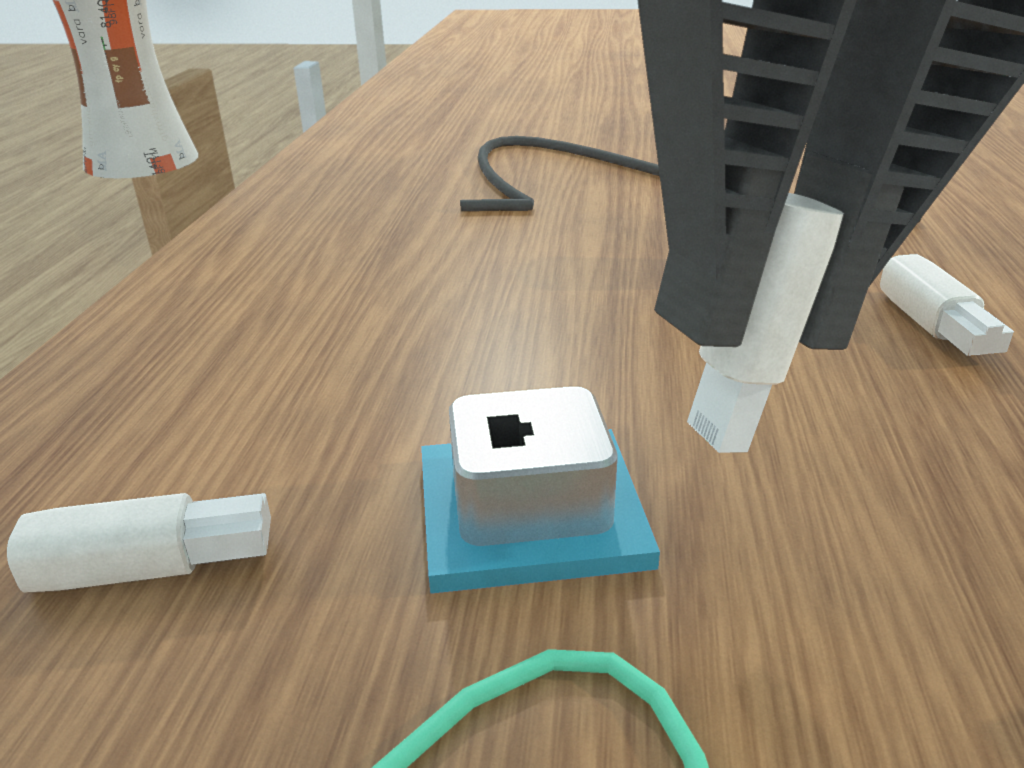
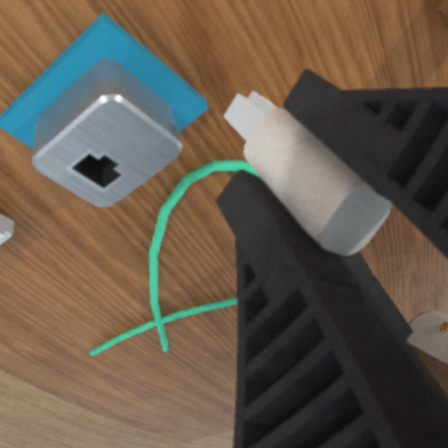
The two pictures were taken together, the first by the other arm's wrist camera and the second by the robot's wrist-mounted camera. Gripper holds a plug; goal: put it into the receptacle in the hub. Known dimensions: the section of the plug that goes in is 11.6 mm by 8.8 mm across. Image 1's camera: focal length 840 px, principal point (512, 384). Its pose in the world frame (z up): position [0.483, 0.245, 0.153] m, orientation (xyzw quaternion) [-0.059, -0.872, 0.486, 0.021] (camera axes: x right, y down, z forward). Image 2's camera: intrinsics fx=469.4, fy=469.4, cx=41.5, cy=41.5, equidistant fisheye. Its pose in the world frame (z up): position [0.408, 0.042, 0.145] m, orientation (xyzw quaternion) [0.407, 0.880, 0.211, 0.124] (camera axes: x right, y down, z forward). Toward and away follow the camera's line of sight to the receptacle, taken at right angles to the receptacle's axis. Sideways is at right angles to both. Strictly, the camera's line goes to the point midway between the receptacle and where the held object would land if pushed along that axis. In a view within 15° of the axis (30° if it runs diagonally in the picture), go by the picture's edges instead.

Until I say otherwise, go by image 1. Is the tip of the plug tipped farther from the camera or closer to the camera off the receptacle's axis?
Closer

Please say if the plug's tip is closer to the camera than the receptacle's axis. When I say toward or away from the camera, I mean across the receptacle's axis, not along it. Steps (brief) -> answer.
Image 1: tip at (716, 437), receptacle at (505, 431)
Image 2: tip at (247, 113), receptacle at (96, 171)
Let g be the gap along the axis, d the offset away from image 1's camera, and s the offset to the right in image 1
s ≈ 41.5 mm
In image 1 it looks -2.5 mm out along the axis: 0.82 g + 0.57 d - 0.08 s = -2.5
In image 2 it looks -10.2 mm out along the axis: 0.7 g - 0.63 d - 0.35 s = -10.2
Solving: g = 3.3 mm, d = -3.2 mm
Answer: Yes

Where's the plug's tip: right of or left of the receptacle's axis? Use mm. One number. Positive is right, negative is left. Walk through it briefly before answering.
Tip at (716, 437), receptacle at (505, 431)
Gap along the axis ≈ 3.5 mm
Pushed straight in, it lands at (714, 452)
Its miss has a component of 209.3 px right
Scale that way ≈ 5.04 px/mm
Offset = 209.3 / 5.04 = 41.5 mm
Answer: 41.5

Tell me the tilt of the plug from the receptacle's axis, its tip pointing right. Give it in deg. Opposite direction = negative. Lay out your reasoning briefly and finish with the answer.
Tip at (716, 437)
30 mm back along its center line: (766, 292)
If it were straight, that would be at (734, 296)
The difference has a component of 35.2 px right
At about 5.82 px/mm, that's 35.2 / 5.82 = 6.0 mm
Its rear end leans asin(6.0 / 30) = 12° that way, so its tip points left
Answer: -12

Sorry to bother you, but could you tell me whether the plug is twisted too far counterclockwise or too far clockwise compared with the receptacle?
Counterclockwise
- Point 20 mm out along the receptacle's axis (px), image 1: (503, 345)
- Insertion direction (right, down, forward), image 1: [0.02, 0.85, 0.53]
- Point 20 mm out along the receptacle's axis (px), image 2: (100, 229)
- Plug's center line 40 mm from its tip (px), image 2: (337, 200)
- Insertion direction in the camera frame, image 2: [0.05, -0.47, 0.88]
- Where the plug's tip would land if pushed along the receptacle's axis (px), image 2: (243, 105)

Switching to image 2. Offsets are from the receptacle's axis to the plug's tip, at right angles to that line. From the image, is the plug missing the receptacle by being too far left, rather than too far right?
No

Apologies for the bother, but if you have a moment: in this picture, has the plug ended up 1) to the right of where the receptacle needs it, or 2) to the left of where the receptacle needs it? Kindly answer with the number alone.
1

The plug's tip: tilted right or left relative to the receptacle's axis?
Left

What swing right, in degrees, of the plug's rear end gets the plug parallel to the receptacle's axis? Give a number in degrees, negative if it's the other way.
-9
